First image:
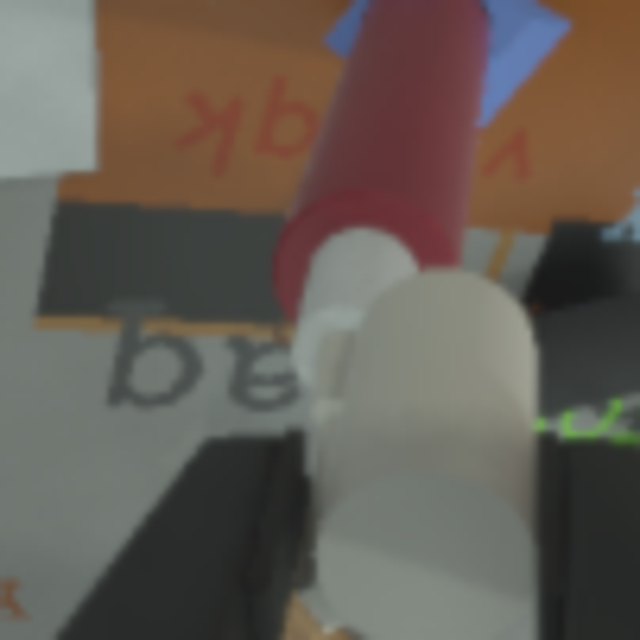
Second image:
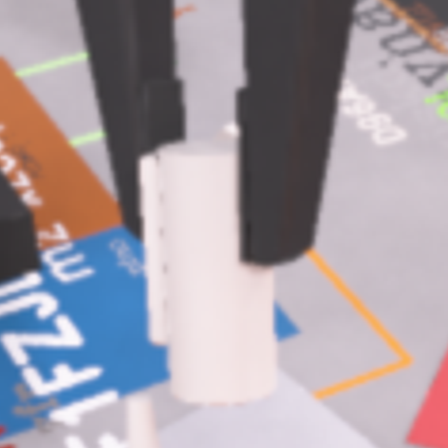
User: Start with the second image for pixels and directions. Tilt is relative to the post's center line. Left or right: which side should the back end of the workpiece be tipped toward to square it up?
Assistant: Left

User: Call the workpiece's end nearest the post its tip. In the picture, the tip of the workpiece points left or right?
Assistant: left

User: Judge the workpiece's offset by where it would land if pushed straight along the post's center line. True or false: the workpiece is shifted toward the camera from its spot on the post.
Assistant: True

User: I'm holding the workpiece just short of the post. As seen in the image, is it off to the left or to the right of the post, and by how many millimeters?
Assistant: To the right, 12 mm

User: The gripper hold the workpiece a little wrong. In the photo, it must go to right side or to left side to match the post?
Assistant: Left side

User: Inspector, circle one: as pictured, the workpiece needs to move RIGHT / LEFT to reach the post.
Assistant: Left
